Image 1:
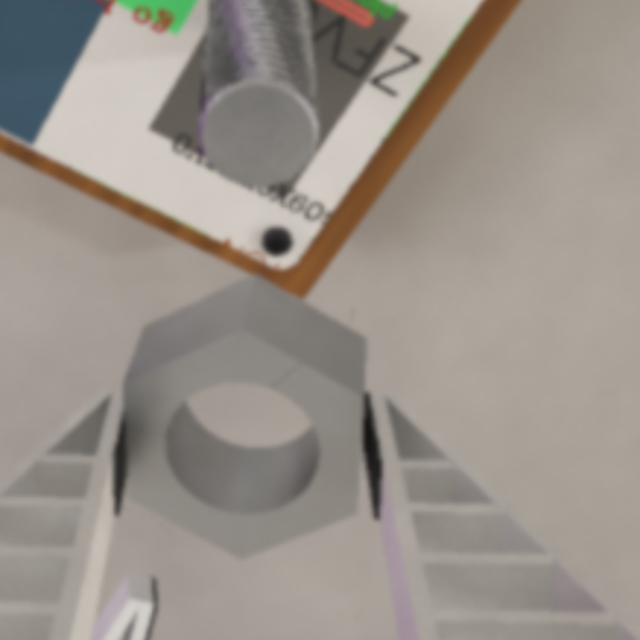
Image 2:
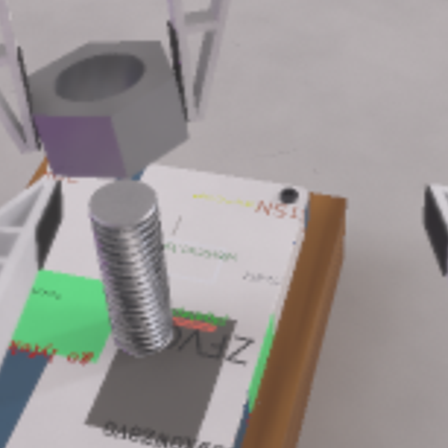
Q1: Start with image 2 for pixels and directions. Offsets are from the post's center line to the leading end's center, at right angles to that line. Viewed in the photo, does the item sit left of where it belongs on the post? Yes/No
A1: No

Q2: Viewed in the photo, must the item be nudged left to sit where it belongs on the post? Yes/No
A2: Yes

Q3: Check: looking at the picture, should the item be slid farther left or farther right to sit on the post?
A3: Farther left

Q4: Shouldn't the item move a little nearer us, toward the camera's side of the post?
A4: No

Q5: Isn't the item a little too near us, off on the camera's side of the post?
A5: Yes

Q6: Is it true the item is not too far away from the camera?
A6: Yes

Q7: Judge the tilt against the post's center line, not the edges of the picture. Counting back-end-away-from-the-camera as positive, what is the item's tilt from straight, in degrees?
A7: 7 degrees

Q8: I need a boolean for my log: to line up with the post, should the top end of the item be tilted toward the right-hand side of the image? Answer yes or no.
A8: yes
